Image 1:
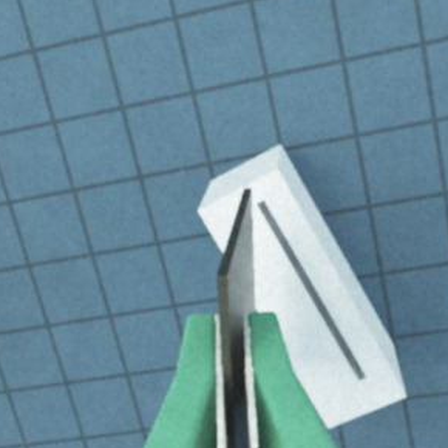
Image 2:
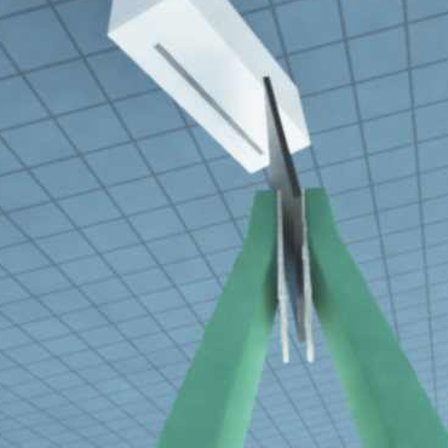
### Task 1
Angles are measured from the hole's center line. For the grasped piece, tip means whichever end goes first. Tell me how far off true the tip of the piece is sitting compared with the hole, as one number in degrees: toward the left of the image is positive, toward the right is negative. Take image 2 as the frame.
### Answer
2°

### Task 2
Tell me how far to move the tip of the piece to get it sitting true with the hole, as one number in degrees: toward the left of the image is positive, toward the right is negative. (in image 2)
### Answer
-2°

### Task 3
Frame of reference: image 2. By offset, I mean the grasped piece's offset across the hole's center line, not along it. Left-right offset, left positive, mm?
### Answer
-17.3 mm

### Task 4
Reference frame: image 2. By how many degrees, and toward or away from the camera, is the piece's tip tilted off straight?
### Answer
4 degrees, away from the camera.

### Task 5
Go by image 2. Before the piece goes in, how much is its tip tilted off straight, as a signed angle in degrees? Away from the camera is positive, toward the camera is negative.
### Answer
+4°

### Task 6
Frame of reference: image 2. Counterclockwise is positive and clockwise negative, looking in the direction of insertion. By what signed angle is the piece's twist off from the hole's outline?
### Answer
-28°

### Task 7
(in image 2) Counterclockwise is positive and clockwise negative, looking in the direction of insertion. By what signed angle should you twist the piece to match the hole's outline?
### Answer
+28°

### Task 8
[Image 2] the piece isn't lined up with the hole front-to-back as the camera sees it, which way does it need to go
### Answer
forward, toward the camera

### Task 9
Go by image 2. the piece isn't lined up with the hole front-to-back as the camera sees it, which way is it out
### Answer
back, away from the camera
